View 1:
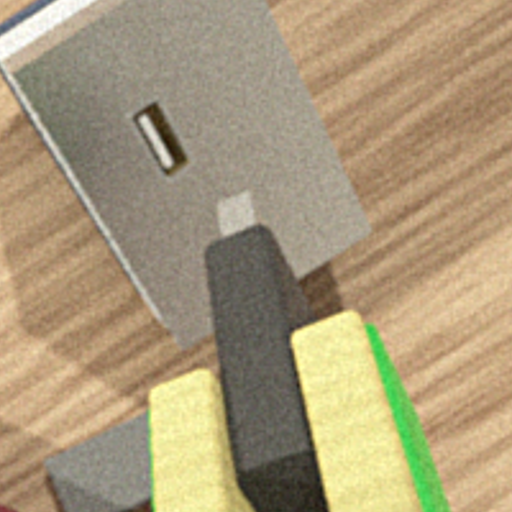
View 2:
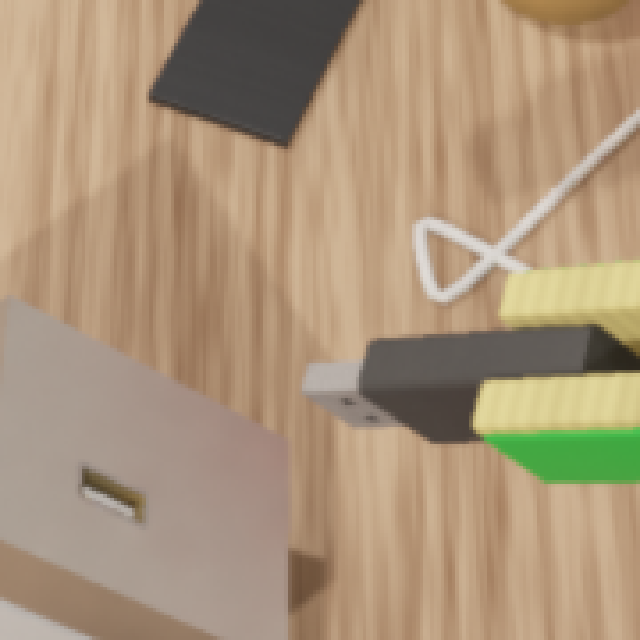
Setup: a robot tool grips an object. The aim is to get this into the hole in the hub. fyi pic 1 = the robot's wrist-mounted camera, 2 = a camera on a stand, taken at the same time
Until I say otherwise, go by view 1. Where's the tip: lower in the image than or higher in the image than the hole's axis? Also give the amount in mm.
Lower, 2.1 mm

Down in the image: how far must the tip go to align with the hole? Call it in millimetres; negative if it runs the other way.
-2.1

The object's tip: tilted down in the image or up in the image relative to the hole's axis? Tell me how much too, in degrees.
Up, 15°

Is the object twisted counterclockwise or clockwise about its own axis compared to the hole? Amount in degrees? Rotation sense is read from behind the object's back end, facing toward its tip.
0°

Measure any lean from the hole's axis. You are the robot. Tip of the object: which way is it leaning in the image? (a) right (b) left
a

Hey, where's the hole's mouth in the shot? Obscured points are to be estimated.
(161, 140)

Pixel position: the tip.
(251, 232)

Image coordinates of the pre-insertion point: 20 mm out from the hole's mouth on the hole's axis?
(197, 170)

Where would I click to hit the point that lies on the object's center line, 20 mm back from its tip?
(272, 333)

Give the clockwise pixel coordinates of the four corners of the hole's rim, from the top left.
(131, 116), (156, 99), (191, 163), (166, 178)

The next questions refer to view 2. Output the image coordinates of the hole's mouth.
(113, 495)

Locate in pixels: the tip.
(330, 396)

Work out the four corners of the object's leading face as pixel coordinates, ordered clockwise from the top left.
(307, 362), (361, 399), (353, 429), (299, 393)

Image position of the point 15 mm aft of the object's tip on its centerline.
(419, 391)

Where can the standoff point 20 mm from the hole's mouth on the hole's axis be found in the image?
(206, 446)

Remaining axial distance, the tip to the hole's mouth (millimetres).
42.5 mm

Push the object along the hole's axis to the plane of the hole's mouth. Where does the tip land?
(123, 504)

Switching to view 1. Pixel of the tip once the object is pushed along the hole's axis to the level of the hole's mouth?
(164, 152)
